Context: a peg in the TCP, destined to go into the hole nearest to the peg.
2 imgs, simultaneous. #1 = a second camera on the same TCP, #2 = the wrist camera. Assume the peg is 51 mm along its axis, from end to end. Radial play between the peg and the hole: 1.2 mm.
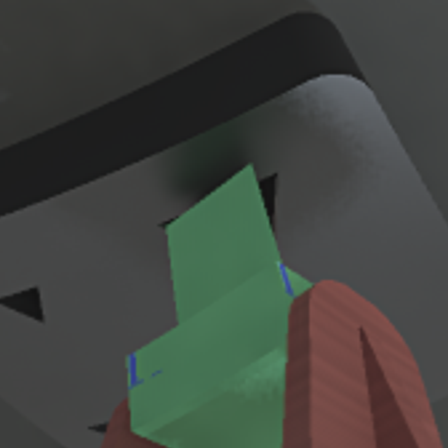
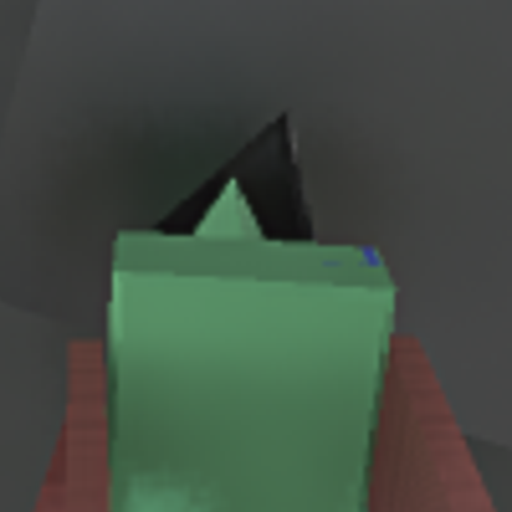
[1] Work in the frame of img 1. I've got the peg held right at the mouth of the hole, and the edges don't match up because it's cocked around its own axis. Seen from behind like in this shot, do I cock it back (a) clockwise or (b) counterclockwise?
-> a

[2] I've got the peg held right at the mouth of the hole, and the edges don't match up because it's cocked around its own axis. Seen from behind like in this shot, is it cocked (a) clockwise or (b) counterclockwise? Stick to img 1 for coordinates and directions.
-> b

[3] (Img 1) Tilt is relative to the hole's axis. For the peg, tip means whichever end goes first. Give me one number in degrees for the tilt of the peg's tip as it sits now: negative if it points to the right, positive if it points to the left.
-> +3°

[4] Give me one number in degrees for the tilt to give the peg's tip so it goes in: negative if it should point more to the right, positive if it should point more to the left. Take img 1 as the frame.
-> -3°

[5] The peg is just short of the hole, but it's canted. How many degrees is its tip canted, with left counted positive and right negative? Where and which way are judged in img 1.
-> +3°

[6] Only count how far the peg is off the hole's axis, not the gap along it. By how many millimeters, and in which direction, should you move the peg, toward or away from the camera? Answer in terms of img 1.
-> 7.2 mm away from the camera

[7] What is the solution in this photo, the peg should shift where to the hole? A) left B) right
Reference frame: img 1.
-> B

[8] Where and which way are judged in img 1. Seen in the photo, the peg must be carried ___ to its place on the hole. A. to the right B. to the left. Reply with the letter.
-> A

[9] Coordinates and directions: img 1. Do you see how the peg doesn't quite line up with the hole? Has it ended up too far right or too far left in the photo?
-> It's ended up too far left.
